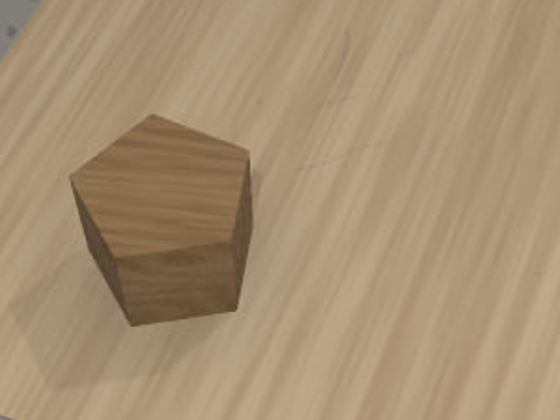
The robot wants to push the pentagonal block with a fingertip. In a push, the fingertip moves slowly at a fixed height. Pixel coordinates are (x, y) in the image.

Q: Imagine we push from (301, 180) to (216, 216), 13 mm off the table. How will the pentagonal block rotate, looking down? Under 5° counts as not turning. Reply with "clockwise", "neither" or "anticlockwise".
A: neither
